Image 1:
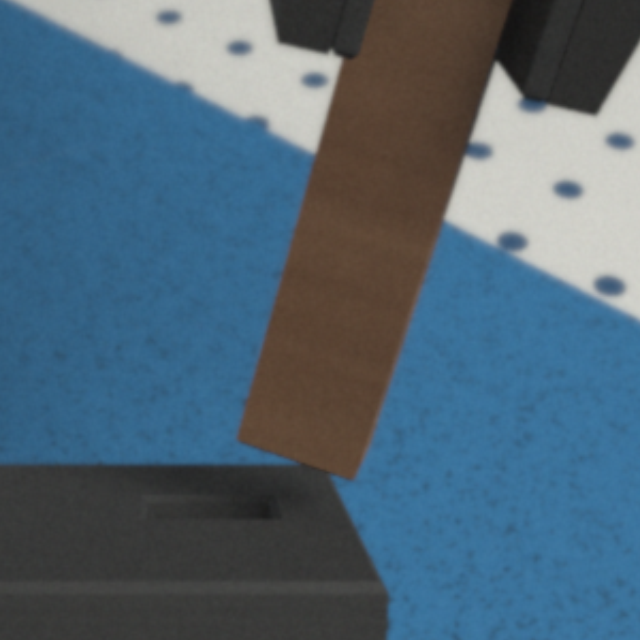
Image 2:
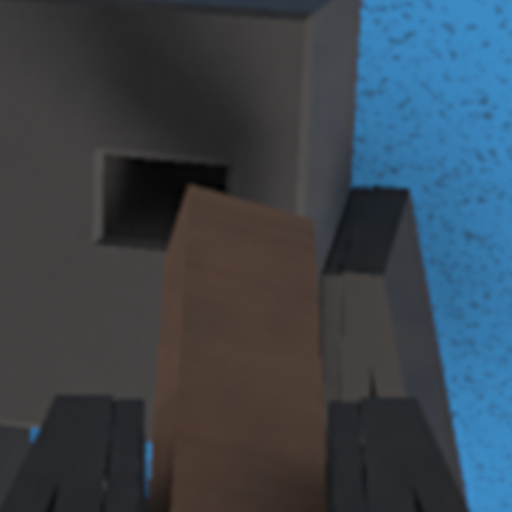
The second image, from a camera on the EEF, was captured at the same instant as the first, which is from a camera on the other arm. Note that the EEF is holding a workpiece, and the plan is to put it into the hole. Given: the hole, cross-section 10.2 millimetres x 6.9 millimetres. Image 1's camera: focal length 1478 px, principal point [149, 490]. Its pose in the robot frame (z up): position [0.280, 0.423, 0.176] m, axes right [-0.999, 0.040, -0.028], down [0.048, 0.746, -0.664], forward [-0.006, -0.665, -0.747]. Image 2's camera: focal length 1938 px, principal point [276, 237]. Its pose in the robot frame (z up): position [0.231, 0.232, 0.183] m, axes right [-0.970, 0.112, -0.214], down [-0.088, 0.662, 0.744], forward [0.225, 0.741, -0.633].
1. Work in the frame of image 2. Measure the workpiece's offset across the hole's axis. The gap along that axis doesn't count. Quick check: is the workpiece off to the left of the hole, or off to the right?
It's off to the right.
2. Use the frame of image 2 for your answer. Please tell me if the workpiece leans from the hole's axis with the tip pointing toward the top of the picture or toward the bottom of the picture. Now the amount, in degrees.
up, 16°
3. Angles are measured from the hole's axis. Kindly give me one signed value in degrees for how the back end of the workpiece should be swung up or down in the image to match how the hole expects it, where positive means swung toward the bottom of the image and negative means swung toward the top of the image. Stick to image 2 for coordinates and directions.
-16°
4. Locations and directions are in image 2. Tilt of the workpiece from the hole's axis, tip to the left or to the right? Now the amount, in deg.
left, 12°
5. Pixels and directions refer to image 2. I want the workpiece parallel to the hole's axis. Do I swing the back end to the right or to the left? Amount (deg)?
left, 12°
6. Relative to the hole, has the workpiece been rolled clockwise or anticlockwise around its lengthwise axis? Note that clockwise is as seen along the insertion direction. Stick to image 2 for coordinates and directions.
clockwise
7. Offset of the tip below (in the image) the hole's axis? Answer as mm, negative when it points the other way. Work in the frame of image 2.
1.0
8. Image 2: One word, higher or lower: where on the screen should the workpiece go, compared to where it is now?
higher
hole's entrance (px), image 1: [209, 506]
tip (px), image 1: [302, 447]
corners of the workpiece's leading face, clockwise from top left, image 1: [255, 412], [367, 451], [352, 484], [235, 443]
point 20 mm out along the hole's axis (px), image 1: [212, 261]
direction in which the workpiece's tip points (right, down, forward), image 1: [-0.21, 0.85, 0.49]
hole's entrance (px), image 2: [162, 202]
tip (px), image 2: [238, 235]
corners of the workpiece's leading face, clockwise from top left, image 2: [189, 183], [313, 217], [286, 285], [165, 253]
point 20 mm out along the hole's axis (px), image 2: [90, 269]
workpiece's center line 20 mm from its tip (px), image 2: [237, 385]
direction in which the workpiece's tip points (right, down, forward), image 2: [-0.01, -0.51, 0.86]
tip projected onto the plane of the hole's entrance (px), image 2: [252, 219]
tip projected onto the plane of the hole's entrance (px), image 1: [300, 508]
